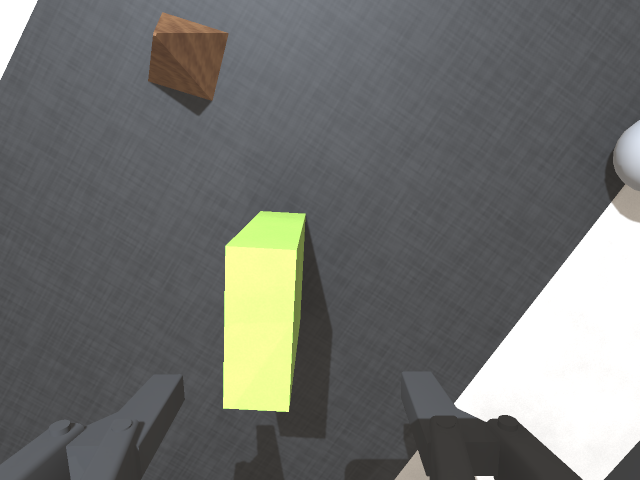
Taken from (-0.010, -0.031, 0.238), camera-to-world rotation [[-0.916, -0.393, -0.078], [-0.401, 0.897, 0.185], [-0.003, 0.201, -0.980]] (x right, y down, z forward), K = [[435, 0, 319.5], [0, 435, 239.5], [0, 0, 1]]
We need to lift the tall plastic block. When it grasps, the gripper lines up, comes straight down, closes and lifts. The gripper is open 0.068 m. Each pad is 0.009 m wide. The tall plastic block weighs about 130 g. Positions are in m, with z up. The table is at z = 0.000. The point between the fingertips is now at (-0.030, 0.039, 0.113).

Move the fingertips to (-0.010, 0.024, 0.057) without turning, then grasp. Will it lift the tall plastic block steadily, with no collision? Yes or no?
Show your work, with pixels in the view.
Open fingertips: (190, 271) and (348, 269)
Their height above the table: 0.057 m
Way in: clear.
The fingers overlap it by 0.032 m from their tips.
Width at the pads: 0.025 m
Once gripped, the pads press on it about 5° from head-on.
Weight: about 130 g
Center of mass: (272, 292), 0.014 m horizontally from the middle of where it's gripped
The pads can hold that.
Answer: Yes
